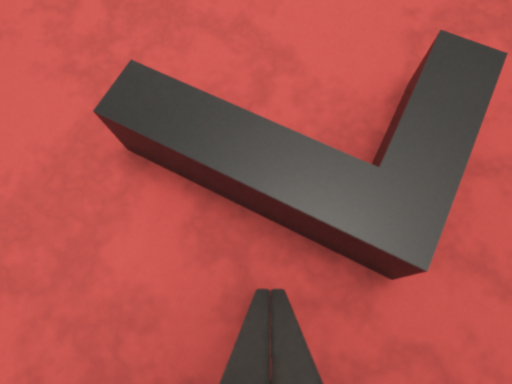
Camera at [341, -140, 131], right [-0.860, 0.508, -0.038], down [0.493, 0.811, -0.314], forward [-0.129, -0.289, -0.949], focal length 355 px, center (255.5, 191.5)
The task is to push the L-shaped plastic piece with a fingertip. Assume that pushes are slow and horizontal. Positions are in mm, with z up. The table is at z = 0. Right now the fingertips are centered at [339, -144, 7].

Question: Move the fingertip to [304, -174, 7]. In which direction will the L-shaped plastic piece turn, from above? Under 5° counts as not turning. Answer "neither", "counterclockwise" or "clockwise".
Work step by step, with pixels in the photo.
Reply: The push goes from [270, 297] to [308, 173].
In the photo, it goes mostly up.
The center of mass is at [318, 156]. Projected to the push's height, it's at [315, 165].
The push's line passes through the center of mass.
Pushing up, through the center of mass, slides it with almost no turn.
Answer: neither
